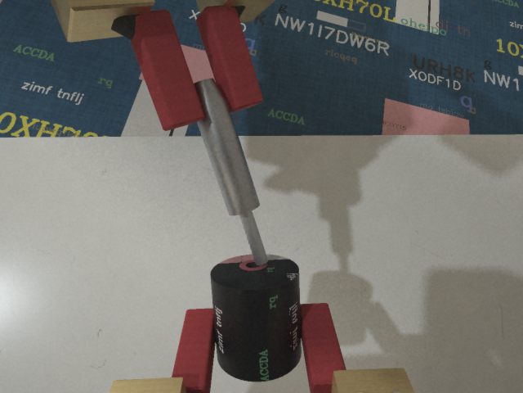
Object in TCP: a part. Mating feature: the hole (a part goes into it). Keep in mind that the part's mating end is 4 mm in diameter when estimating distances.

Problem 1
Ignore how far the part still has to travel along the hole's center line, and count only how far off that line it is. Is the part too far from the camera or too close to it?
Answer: Too close to the camera, by 1.4 mm.
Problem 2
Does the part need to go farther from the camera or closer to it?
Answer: Farther from the camera, by 1.4 mm.
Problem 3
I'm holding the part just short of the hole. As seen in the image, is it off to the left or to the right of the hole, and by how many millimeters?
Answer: To the right, 2.8 mm
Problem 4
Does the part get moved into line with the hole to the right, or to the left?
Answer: left
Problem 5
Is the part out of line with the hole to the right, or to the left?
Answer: right
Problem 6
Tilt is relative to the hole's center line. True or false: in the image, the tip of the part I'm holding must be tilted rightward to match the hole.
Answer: False
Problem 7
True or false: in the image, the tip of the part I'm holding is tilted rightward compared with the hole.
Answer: True
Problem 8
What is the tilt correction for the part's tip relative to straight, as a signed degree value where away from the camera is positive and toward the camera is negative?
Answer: -2.5°
